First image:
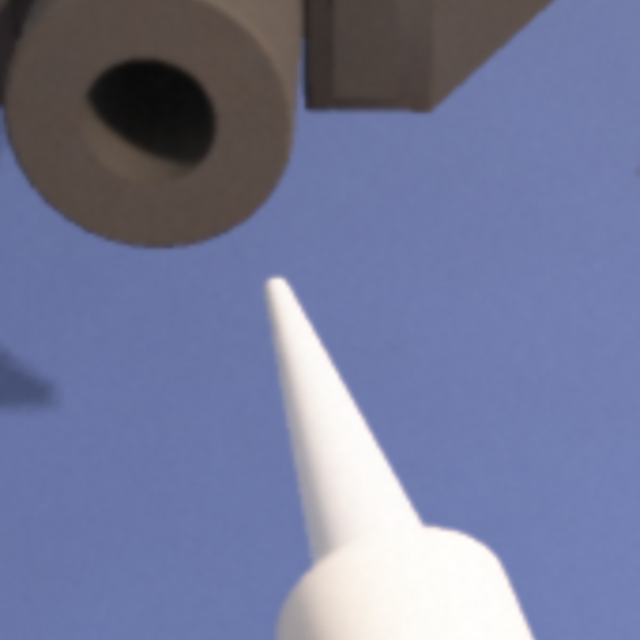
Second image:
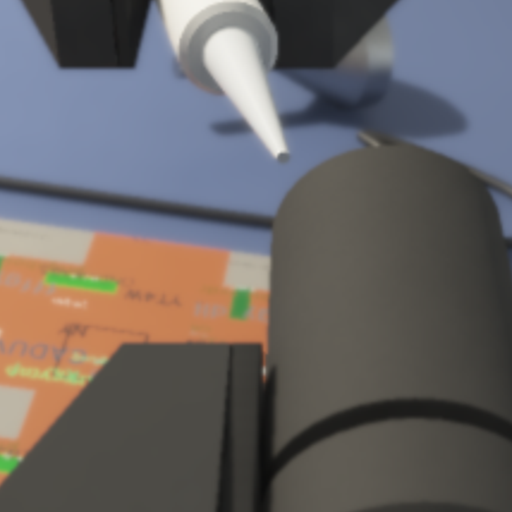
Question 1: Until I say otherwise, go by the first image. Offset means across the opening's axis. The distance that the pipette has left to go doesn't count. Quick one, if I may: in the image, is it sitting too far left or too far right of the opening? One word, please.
right

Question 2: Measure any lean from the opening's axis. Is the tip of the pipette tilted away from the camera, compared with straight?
No

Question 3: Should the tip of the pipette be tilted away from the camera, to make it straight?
Yes

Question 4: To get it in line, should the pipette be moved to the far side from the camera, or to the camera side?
To the camera side, 1.5 mm.

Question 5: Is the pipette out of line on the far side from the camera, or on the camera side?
On the far side from the camera, 1.5 mm.

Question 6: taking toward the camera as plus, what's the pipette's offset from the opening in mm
-1.5 mm

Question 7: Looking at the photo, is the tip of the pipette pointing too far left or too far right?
It's pointing too far left.

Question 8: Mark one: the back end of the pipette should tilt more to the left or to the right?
left
